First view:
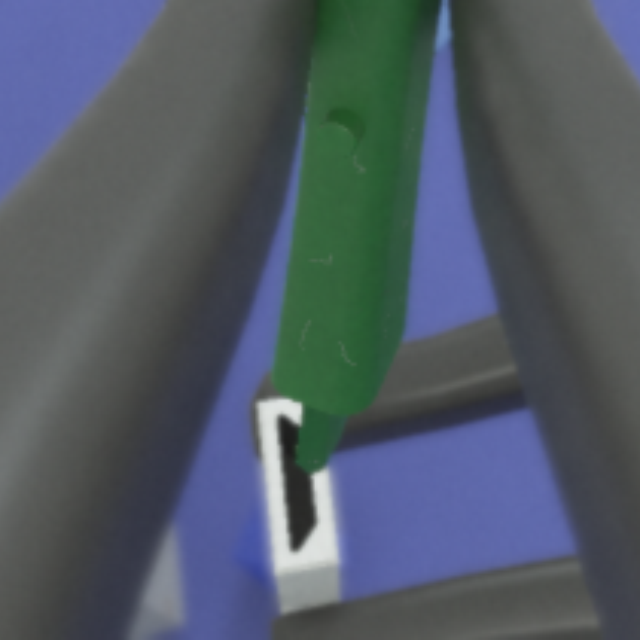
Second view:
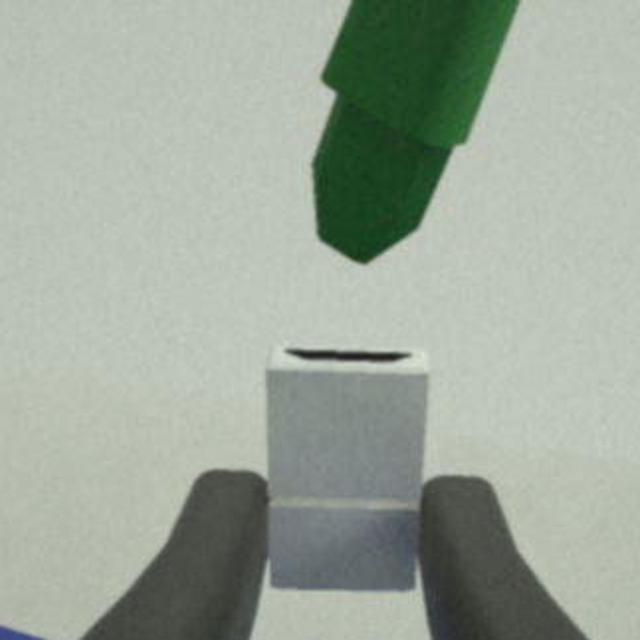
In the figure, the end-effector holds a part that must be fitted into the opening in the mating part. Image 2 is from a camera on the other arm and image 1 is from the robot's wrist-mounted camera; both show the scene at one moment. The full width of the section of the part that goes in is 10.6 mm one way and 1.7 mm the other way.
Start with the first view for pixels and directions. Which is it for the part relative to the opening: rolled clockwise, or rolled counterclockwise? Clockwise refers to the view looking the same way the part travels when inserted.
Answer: Clockwise

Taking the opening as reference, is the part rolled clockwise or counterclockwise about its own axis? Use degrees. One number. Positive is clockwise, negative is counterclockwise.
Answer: 29

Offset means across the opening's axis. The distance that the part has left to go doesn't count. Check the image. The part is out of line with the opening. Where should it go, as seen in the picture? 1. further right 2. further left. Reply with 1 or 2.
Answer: 2

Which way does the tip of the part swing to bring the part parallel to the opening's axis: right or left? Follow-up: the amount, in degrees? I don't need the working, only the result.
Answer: Right, 6°

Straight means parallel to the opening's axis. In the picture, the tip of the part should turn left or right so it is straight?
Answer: right

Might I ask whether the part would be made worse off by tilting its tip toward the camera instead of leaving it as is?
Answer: Yes

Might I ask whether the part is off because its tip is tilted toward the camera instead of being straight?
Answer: Yes

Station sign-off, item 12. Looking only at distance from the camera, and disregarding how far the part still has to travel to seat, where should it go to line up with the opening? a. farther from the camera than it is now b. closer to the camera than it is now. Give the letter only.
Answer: a

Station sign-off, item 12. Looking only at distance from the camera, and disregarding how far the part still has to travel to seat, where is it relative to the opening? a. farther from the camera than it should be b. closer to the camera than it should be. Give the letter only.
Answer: b

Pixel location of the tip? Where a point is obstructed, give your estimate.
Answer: [328, 450]

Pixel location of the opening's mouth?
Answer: [297, 480]

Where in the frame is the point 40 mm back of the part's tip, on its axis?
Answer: [374, 59]

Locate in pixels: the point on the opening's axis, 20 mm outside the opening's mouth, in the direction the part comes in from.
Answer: [290, 403]

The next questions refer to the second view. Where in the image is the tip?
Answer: [338, 250]

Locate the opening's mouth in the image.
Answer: [348, 356]

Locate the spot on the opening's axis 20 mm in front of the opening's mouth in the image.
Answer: [354, 119]

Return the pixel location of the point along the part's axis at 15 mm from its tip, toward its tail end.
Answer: [409, 71]

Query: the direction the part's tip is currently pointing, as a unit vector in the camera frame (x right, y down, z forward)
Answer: [-0.38, 0.75, 0.54]

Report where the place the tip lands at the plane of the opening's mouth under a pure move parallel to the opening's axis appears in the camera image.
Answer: [336, 366]

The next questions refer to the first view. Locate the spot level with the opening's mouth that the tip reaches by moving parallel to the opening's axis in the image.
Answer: [329, 486]
